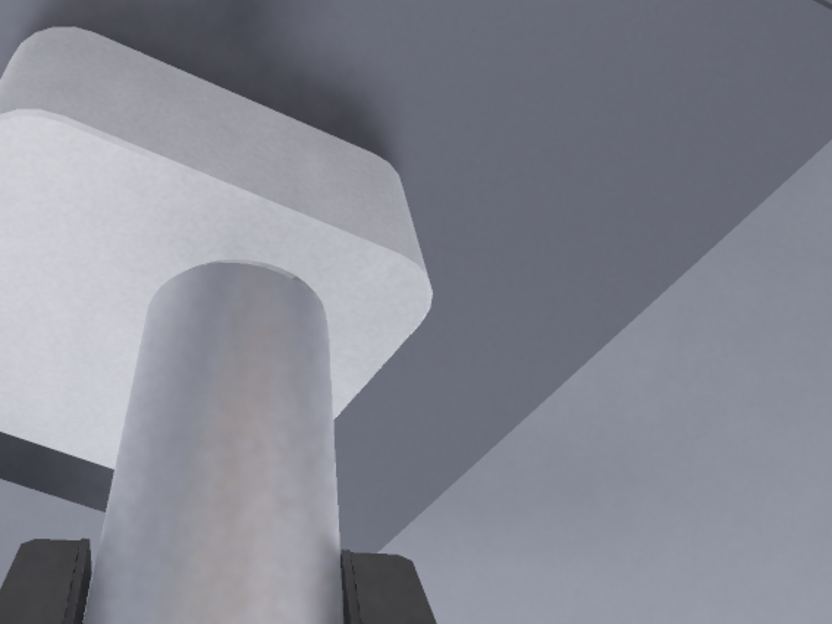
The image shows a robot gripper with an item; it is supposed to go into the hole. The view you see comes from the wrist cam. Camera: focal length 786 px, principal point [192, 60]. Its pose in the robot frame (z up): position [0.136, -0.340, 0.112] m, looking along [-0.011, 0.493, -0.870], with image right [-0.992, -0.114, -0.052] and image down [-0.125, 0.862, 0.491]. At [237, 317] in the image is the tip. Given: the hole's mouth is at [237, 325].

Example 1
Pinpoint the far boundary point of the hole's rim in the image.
[237, 384]
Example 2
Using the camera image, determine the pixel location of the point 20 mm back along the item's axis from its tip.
[224, 482]
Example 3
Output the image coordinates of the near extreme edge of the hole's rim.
[238, 259]
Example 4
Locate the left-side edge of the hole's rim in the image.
[149, 323]
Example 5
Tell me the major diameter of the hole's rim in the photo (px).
177
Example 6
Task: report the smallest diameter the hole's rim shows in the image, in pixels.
124
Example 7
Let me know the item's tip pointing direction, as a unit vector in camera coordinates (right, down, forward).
[0.11, -0.49, 0.86]
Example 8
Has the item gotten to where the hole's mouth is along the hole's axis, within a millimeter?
No
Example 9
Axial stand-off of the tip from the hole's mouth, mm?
13.8 mm
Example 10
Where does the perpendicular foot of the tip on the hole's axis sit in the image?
[237, 411]
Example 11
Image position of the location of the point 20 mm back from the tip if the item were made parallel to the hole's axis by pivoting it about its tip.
[236, 482]
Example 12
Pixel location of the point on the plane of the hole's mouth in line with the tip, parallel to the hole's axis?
[237, 235]
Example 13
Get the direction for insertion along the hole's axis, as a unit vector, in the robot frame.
[0.00, 0.00, -1.00]
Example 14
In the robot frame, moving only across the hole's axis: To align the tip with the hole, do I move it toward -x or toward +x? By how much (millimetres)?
2.4 mm -x
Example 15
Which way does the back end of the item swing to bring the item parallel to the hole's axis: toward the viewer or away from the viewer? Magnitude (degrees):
0 degrees
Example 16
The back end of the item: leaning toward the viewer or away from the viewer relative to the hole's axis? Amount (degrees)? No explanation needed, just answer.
0 degrees
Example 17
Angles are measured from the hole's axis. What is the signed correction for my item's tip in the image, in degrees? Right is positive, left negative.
-3°
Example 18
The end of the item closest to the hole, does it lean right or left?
It leans right.
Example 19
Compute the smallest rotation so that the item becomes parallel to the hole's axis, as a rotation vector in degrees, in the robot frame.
[1, -3, 0]
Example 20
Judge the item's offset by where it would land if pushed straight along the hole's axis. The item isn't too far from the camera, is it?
No, it isn't.
